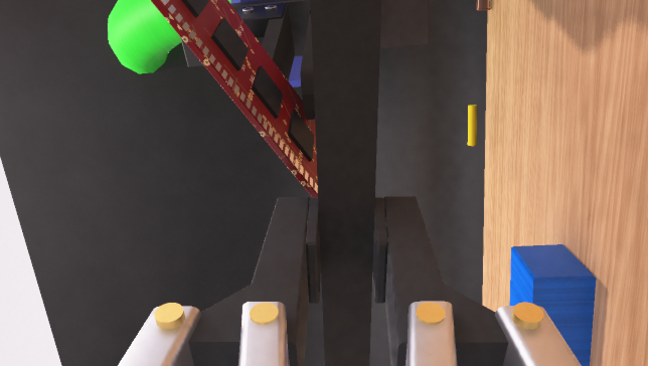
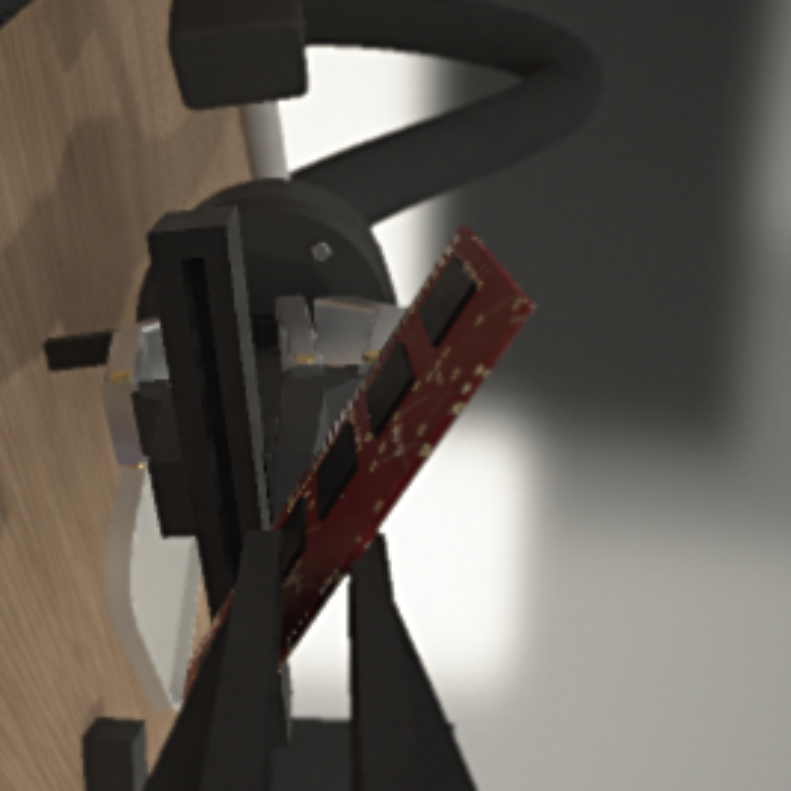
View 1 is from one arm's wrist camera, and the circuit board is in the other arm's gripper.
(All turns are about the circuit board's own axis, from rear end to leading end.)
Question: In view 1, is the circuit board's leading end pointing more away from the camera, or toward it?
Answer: toward

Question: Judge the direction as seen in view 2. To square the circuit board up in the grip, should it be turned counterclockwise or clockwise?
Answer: counterclockwise

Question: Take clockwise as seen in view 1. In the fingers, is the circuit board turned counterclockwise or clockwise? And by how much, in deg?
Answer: counterclockwise, 28.4 degrees

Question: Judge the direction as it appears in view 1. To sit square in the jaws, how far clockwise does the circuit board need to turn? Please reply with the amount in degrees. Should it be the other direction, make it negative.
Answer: +28.4

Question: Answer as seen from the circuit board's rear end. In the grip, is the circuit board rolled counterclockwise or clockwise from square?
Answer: clockwise
